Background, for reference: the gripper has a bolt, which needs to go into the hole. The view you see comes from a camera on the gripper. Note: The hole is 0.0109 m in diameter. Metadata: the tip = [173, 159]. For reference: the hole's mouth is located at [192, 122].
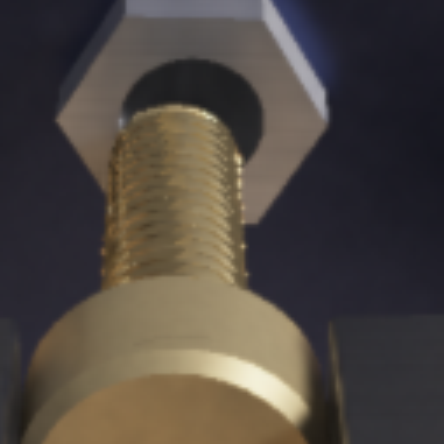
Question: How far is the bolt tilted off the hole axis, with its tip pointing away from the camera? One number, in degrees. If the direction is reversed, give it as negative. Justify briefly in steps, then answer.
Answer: If it were straight, the bolt would be seen about 30° from end-on
It's seen about 30° from end-on
Its tail end leans 30 - 30 = 0°
Final answer: 0
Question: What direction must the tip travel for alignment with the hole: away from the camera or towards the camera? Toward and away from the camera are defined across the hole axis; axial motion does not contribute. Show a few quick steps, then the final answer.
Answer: Tip at [173, 159], hole at [192, 122]
Gap along the axis ≈ 1.3 mm
Pushed straight in, it lands at [174, 150]
Its miss has a component of 28.8 px away from the camera
Scale that way ≈ 11.53 px/mm
Offset = 28.8 / 11.53 = 2.5 mm
Final answer: towards
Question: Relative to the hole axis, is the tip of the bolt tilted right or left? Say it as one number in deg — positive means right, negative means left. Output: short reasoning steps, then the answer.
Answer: Tip at [173, 159]
30 mm back along its center line: [174, 395]
If it were straight, that would be at [167, 399]
The difference has a component of 7.2 px right
At about 15.82 px/mm, that's 7.2 / 15.82 = 0.5 mm
Its tail end leans asin(0.5 / 30) = 1° that way, so its tip points left
Final answer: -1
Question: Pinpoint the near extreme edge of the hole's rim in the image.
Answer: [193, 58]
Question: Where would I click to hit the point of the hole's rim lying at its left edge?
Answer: [119, 121]
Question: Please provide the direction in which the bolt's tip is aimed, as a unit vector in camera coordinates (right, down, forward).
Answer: [-0.02, -0.46, 0.89]
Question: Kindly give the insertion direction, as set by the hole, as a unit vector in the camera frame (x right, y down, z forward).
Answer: [0.00, -0.47, 0.88]
